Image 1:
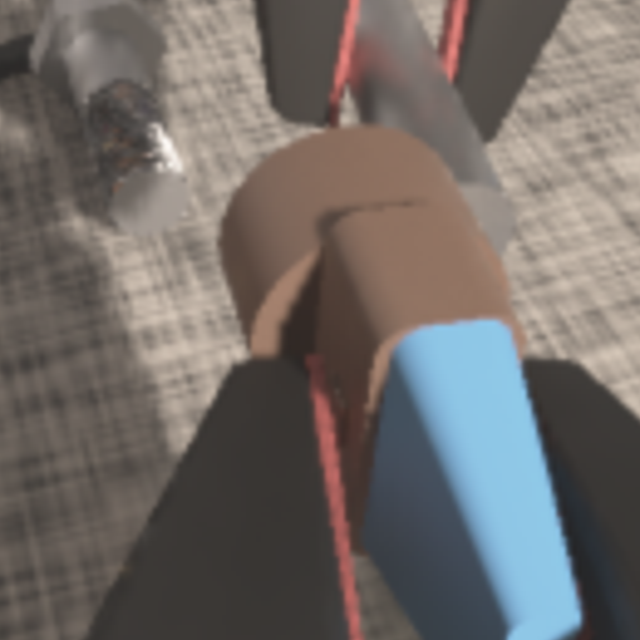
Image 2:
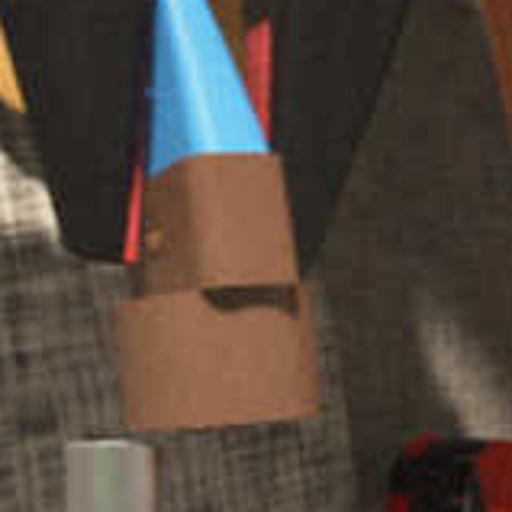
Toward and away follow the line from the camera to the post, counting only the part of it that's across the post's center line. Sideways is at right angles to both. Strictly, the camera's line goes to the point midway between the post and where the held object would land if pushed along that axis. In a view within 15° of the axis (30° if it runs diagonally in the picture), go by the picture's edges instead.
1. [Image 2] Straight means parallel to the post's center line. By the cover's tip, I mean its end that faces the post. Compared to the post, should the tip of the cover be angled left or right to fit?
Left.
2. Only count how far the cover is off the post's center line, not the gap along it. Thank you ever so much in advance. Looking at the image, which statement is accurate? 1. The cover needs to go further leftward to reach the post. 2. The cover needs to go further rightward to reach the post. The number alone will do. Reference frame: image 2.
1
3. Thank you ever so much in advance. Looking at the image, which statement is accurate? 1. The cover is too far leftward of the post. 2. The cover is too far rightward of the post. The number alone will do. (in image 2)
2
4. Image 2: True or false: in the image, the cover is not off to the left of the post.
True
